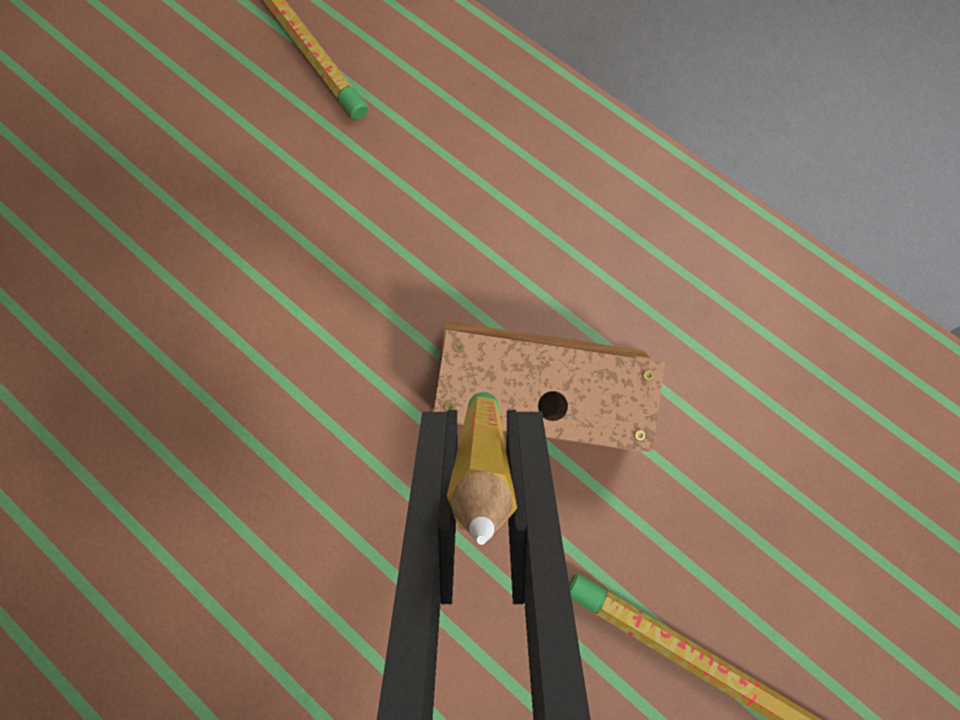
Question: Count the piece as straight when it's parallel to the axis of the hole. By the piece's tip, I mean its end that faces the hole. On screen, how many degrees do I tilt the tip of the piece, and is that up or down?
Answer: 4°, down

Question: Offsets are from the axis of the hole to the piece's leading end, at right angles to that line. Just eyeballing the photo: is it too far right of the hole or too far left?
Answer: It's too far left.

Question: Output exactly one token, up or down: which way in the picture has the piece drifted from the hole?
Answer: up

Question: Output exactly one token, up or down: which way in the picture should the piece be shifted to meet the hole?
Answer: down
